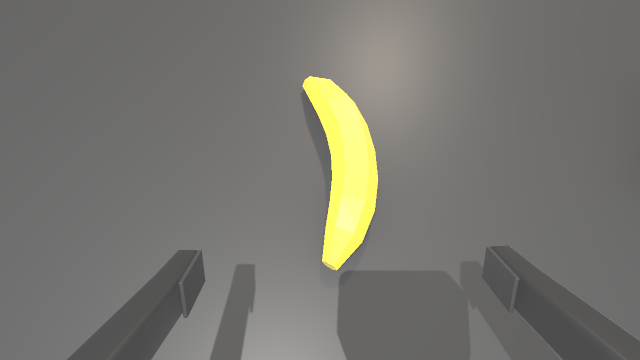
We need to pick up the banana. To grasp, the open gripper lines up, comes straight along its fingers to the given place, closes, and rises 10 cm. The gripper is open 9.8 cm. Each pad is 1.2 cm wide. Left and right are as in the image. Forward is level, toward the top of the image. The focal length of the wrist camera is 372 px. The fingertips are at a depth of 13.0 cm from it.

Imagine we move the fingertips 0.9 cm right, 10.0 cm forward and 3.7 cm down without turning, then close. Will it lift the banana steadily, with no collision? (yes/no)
no

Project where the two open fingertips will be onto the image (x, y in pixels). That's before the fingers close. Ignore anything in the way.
[263, 103] and [438, 102]

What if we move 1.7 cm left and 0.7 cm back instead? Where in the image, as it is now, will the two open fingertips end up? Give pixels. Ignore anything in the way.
[149, 286] and [437, 282]

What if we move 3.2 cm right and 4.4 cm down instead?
[301, 289] and [516, 286]

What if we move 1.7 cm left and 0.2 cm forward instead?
[155, 259] and [434, 255]
